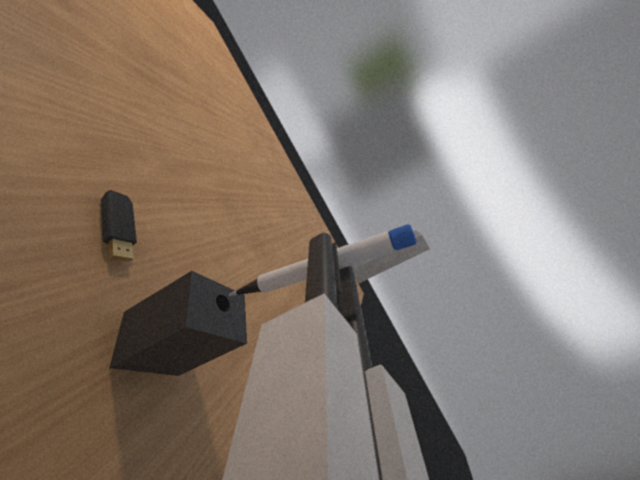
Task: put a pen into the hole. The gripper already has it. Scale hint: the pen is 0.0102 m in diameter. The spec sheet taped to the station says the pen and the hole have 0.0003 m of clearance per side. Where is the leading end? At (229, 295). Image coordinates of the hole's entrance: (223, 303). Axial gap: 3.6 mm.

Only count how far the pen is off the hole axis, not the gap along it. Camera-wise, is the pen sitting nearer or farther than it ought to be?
farther
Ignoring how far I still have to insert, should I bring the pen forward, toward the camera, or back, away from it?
I should bring it forward.
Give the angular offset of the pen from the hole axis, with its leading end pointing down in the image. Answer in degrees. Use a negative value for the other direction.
-9
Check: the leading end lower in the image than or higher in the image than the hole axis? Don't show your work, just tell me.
Higher
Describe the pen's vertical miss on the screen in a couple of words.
Too far up
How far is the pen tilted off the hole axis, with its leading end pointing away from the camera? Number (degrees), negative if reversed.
2
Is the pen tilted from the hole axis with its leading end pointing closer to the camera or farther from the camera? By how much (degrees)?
Farther, 2°
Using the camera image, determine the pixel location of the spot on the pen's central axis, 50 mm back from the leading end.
(305, 269)
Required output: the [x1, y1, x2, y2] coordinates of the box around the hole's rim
[215, 294, 230, 311]
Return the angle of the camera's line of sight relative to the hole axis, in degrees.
52°
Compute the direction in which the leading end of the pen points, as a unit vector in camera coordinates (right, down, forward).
[-0.89, 0.33, 0.31]
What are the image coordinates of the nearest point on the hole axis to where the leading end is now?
(227, 300)
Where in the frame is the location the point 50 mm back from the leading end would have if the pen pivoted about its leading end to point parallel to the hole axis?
(300, 256)
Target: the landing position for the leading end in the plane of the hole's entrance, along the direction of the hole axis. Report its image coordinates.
(224, 297)
